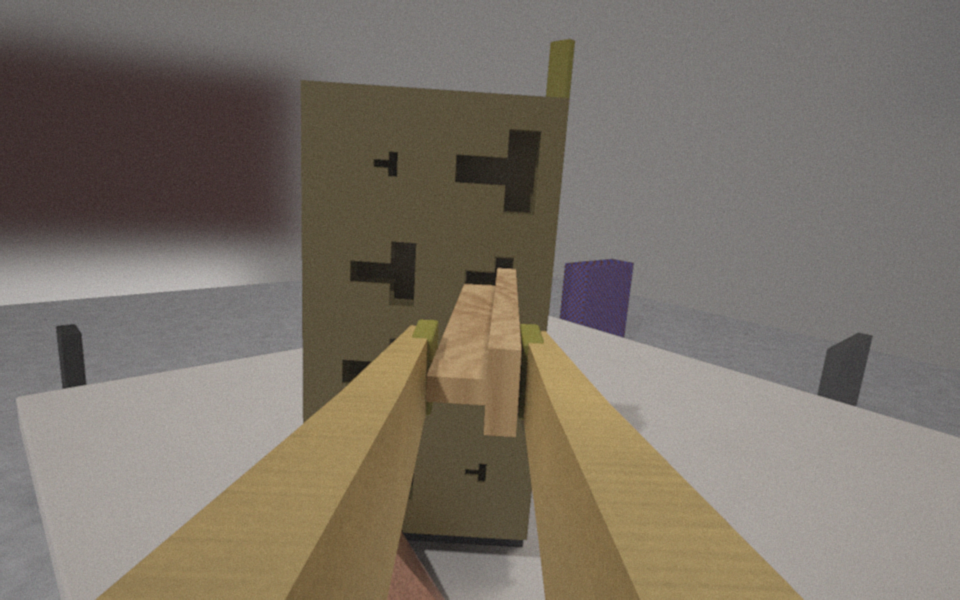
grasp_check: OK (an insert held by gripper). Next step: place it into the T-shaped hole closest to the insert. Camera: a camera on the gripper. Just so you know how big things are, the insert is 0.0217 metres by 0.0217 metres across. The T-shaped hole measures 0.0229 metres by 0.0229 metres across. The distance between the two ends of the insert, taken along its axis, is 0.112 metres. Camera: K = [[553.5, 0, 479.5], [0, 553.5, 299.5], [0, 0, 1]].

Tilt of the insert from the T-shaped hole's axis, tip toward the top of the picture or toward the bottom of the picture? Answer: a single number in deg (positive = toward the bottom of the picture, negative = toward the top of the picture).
0
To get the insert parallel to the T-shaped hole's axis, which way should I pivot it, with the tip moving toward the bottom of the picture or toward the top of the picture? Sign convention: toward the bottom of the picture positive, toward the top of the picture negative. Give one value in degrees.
0
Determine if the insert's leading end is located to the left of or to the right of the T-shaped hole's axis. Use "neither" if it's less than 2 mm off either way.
neither
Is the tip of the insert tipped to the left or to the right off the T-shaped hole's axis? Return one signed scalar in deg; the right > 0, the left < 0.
2
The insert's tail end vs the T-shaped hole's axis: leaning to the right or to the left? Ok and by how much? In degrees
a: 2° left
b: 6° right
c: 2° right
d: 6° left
a
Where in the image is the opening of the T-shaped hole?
(489, 280)
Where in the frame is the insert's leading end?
(489, 292)
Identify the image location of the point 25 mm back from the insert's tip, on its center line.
(486, 306)
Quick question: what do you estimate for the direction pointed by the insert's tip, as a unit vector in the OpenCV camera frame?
[0.05, -0.22, 0.97]
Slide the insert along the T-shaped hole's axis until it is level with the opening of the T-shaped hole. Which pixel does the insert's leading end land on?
(488, 278)
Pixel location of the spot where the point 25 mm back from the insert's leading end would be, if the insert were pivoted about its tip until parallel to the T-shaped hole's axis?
(489, 306)
